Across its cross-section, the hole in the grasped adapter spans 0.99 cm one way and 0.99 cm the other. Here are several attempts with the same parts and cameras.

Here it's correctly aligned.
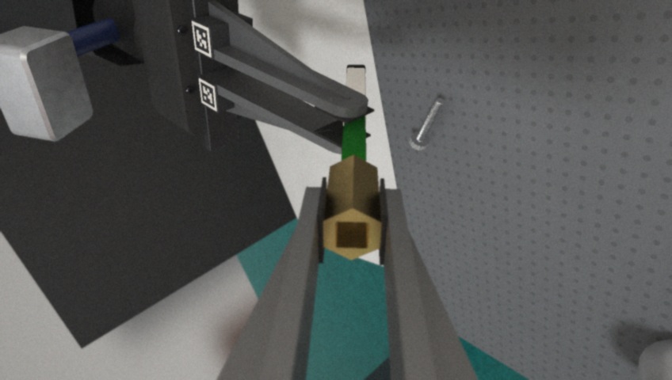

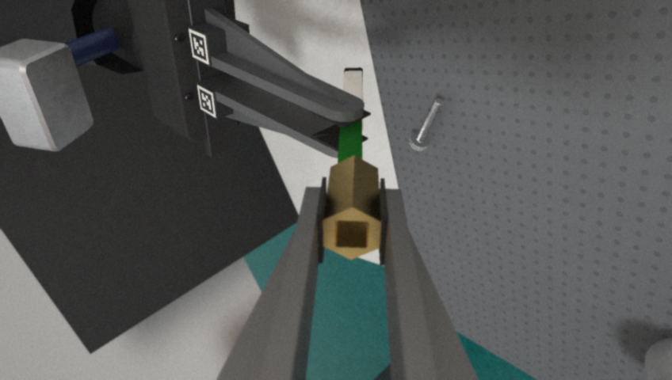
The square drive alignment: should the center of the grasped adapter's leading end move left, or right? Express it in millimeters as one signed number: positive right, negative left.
-1.6
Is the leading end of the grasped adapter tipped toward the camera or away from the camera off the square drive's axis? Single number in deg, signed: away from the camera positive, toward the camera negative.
1
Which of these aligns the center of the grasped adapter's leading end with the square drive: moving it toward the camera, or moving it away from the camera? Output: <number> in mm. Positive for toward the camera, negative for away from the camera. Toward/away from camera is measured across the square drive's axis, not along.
-1.4
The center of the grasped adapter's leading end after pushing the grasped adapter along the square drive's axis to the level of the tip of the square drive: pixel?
(354, 163)

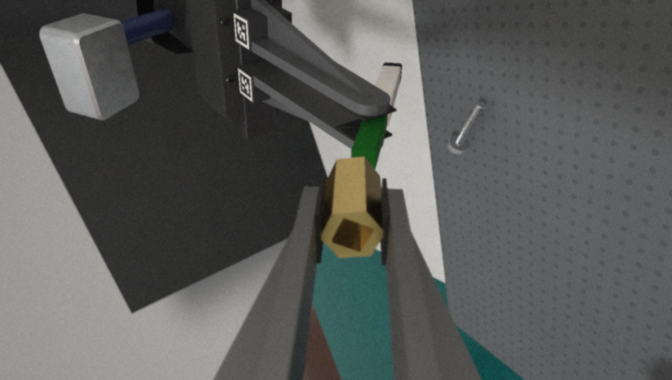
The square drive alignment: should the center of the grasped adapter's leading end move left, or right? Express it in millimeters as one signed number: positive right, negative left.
1.5
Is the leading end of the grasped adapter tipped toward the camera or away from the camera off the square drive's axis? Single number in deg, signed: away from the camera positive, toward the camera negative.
3
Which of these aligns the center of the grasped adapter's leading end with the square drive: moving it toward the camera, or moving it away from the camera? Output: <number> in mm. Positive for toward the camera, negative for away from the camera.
0.9
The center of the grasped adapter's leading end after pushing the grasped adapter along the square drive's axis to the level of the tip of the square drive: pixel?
(358, 161)

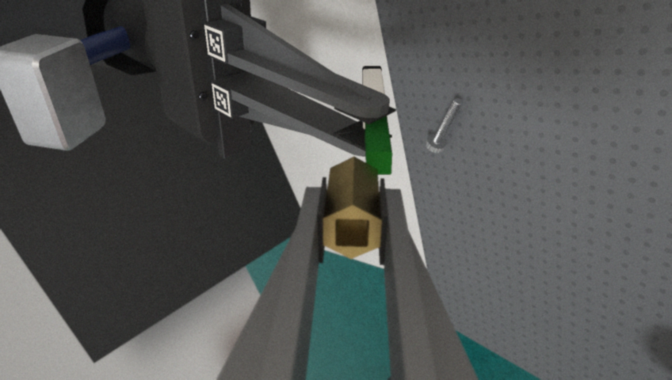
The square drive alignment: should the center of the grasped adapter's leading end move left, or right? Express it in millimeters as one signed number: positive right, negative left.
9.4
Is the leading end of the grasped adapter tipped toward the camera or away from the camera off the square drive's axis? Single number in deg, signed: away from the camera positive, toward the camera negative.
2
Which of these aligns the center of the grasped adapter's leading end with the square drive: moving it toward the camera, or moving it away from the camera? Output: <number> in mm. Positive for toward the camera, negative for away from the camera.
3.5
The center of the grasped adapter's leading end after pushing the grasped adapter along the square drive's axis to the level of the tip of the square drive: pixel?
(353, 172)

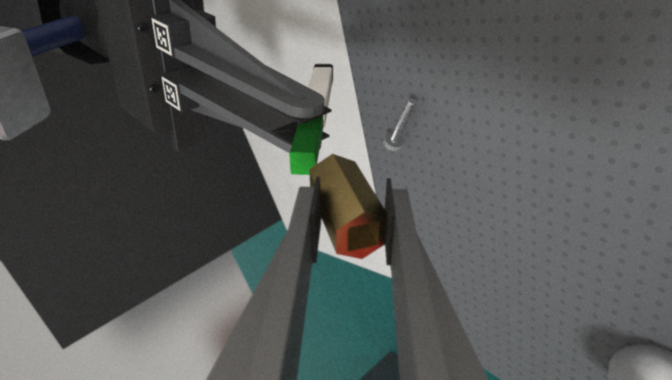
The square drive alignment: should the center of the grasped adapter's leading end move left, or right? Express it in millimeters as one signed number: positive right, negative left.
-11.4
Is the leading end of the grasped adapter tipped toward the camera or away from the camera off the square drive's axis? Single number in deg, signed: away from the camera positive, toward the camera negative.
-1
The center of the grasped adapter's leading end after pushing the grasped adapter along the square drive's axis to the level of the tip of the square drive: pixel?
(333, 165)

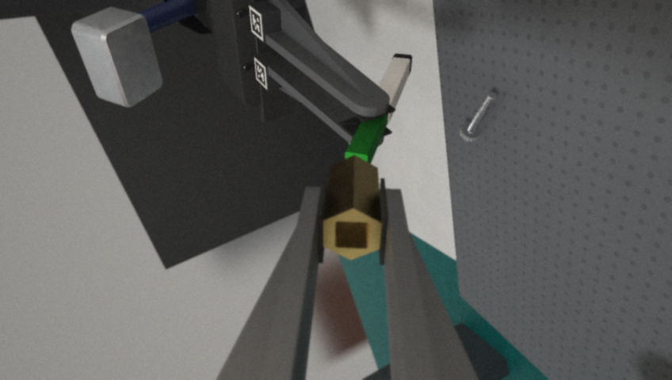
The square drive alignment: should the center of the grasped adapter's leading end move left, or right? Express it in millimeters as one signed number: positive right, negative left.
-1.5
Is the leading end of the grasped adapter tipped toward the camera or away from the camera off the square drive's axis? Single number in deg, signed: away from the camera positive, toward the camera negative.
10
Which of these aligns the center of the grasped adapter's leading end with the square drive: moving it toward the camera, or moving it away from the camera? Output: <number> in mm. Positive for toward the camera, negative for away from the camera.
-9.6
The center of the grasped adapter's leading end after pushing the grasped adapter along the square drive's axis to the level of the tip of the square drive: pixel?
(367, 146)

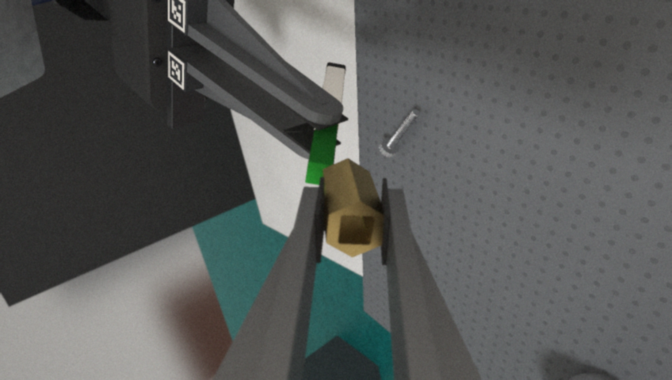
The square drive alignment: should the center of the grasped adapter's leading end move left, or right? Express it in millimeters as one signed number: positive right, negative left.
-9.6
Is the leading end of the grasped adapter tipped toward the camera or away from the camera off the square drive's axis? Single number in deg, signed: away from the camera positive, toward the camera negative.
9
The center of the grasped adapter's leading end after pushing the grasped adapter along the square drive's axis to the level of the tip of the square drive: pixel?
(345, 177)

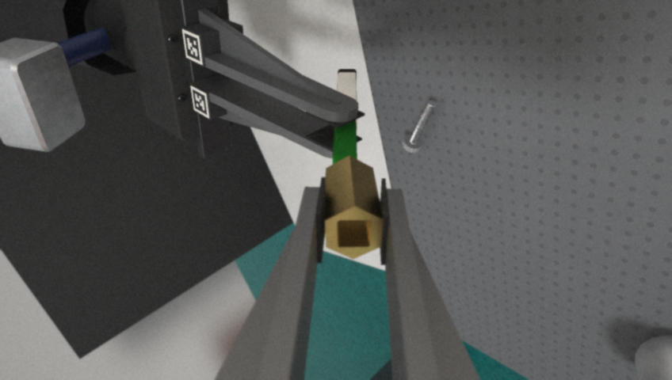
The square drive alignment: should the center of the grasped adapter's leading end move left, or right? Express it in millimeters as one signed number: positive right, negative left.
-1.7
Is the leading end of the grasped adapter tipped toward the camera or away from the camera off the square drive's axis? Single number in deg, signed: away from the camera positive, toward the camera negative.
1
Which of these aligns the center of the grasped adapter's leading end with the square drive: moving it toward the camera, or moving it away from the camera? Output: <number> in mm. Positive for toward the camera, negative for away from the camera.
-1.2
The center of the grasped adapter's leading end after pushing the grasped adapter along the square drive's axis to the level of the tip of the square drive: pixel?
(349, 163)
